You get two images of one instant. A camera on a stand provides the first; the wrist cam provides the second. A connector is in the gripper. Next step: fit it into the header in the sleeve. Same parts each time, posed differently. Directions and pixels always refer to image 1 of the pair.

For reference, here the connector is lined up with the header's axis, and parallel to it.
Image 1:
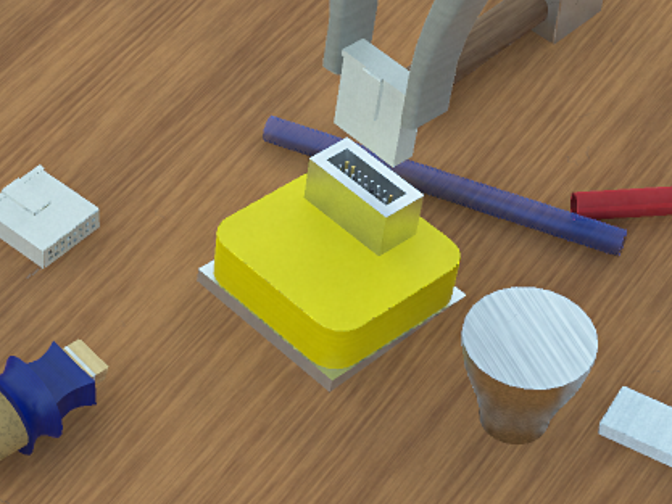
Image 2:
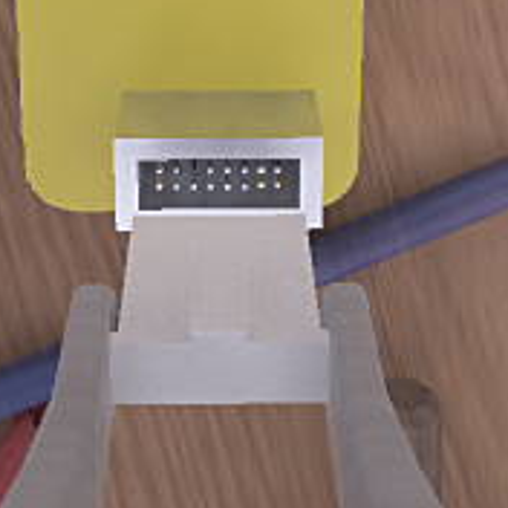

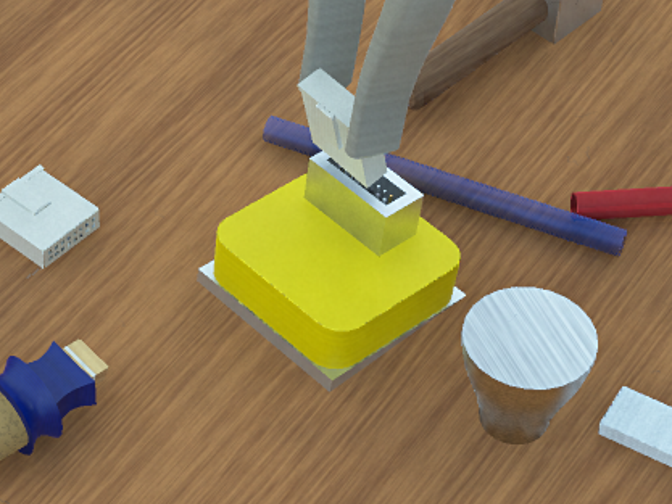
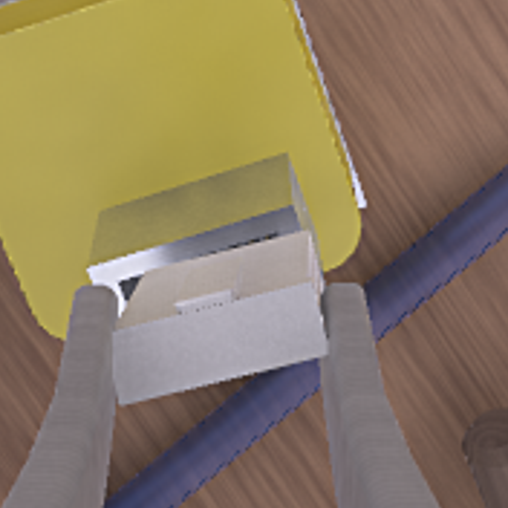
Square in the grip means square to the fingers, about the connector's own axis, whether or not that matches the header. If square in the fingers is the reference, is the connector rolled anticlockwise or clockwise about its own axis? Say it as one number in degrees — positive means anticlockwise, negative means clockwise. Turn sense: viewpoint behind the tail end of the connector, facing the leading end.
14

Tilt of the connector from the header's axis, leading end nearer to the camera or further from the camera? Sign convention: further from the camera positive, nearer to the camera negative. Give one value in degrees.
14

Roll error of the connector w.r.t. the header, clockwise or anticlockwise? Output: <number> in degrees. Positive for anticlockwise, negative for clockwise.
-3
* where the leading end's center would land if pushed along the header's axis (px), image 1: (347, 170)
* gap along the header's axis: 5 mm

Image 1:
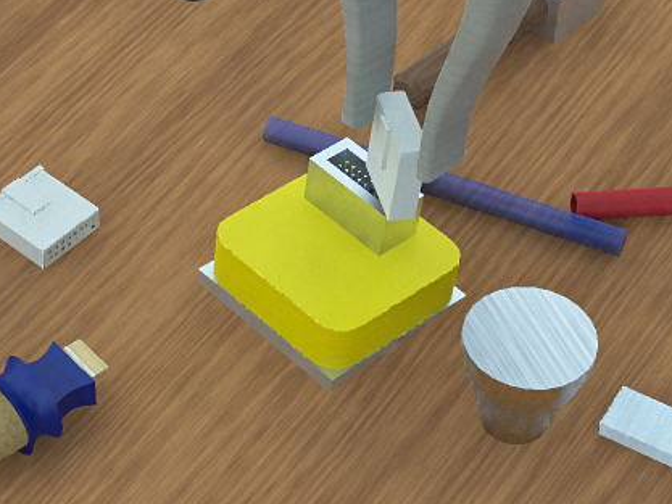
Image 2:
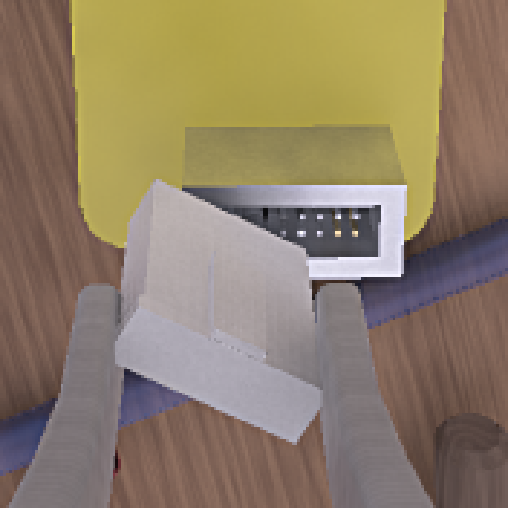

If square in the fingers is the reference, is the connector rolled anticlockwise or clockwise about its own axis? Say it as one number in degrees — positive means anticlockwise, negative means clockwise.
-29

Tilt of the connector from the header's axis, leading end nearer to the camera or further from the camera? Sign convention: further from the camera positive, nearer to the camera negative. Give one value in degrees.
0

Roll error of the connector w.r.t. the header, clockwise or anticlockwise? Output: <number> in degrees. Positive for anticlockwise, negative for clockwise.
-29
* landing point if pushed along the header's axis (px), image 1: (388, 199)
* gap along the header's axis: 3 mm

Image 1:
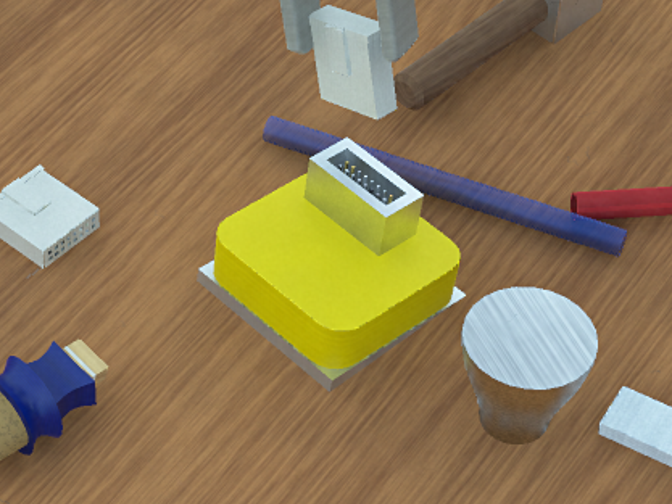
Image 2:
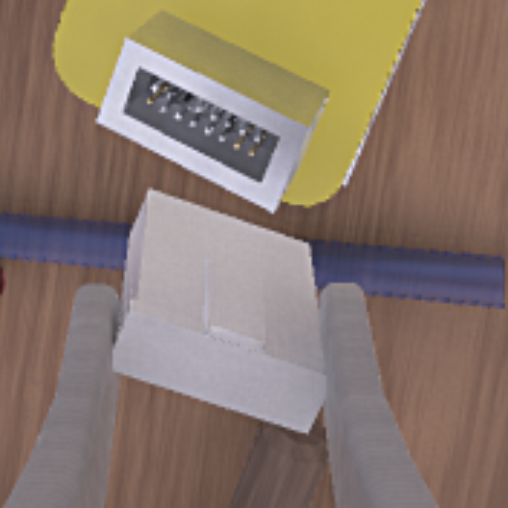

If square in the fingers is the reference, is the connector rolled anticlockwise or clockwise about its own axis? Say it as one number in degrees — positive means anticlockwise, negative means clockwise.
-22

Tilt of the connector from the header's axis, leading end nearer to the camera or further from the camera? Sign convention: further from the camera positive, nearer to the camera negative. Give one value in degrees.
-11

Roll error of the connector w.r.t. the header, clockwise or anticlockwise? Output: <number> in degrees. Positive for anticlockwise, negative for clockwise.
-2
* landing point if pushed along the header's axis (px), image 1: (351, 148)
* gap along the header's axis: 16 mm

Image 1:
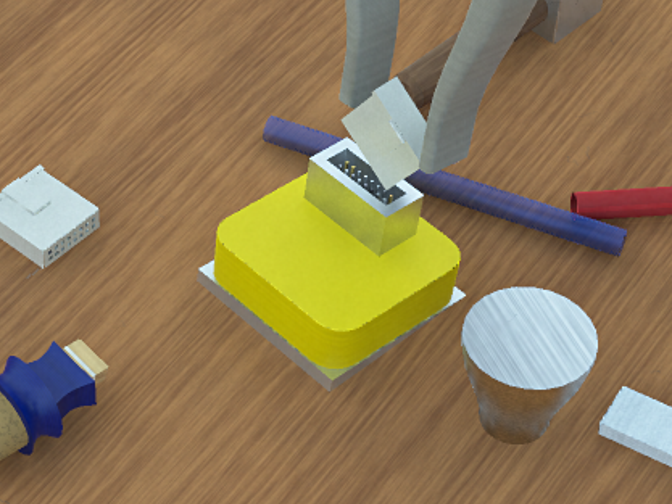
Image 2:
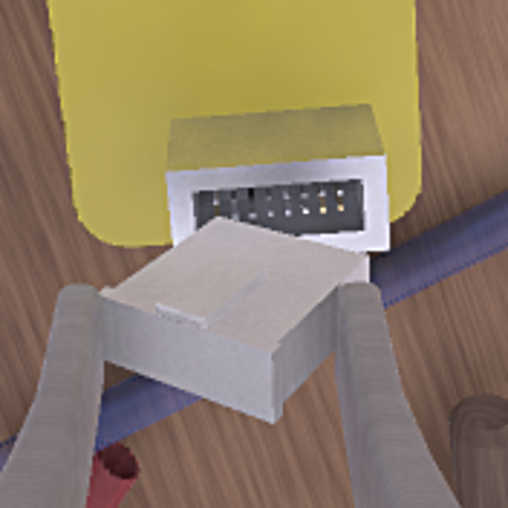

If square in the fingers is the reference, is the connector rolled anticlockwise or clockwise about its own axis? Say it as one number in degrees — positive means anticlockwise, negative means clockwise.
2

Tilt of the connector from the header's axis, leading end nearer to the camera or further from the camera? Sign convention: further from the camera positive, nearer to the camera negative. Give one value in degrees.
29

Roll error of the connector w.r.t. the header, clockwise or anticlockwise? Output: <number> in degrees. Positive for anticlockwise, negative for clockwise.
0
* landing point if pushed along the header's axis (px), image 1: (369, 171)
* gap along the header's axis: 8 mm
